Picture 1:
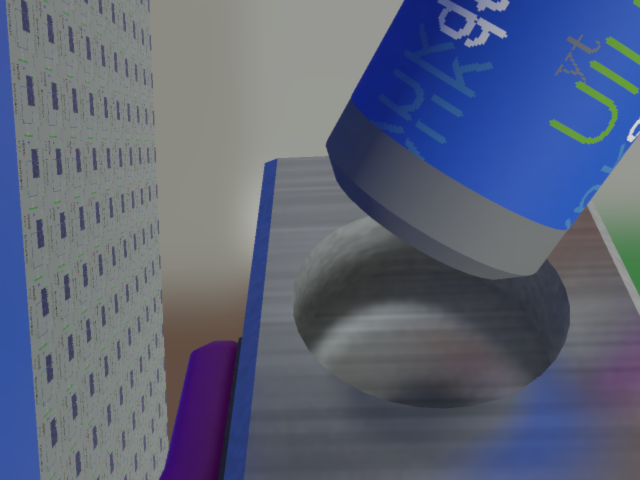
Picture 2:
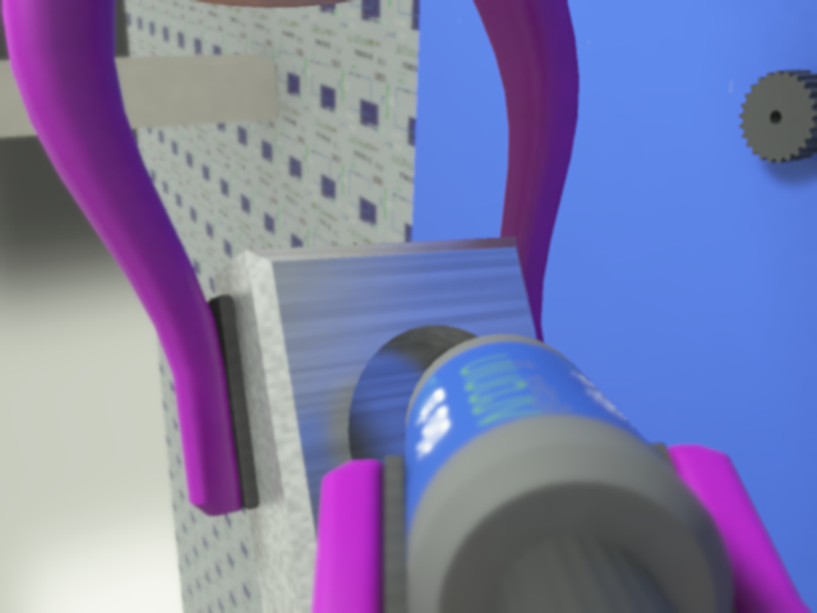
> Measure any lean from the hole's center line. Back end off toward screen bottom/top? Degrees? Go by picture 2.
Toward screen bottom, 17°

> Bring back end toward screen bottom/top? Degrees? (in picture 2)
Toward screen top, 17°

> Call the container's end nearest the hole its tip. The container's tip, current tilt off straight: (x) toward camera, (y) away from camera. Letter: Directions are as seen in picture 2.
y

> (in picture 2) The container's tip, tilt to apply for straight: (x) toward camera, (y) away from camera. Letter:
x

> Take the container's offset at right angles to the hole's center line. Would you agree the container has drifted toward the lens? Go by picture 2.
No

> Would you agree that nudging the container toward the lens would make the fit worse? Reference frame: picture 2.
No

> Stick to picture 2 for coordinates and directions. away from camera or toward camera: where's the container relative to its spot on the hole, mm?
away from camera, 1 mm
